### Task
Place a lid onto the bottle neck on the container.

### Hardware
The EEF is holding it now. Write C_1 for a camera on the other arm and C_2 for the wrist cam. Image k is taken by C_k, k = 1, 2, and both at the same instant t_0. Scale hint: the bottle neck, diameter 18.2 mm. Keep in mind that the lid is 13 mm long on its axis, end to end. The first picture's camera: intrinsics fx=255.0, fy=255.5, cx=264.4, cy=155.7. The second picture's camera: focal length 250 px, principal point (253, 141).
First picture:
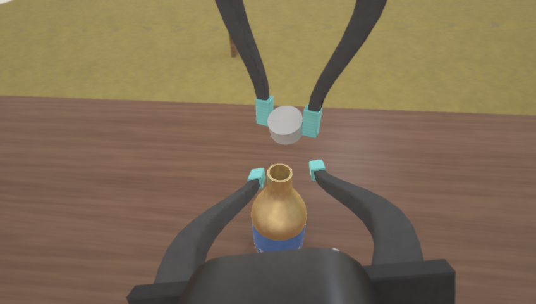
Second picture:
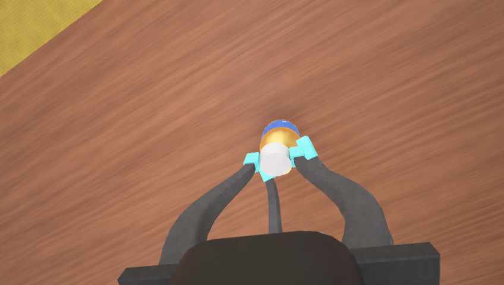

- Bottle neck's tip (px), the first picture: (279, 172)
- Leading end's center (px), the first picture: (286, 130)
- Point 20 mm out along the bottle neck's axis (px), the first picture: (280, 151)
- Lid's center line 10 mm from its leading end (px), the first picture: (285, 122)
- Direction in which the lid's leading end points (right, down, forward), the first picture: [0.18, 0.46, 0.87]
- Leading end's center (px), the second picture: (274, 154)
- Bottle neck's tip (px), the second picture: (281, 165)
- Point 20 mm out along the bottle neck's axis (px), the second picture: (282, 174)
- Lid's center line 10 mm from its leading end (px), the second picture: (275, 162)
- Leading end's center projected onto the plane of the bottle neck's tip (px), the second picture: (275, 145)
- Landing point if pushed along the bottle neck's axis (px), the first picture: (285, 154)

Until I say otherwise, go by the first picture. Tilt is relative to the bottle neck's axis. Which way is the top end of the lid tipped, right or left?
It's tipped left.

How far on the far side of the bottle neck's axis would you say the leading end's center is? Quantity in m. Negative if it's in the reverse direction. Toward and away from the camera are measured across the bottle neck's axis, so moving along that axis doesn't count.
0.0192

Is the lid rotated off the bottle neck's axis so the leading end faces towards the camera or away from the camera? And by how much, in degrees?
Away, 19°

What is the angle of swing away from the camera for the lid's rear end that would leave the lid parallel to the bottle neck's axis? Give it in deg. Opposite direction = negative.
19

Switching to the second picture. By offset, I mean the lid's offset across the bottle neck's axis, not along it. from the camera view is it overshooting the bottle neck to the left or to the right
to the left

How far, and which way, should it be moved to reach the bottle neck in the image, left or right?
5.8 mm right
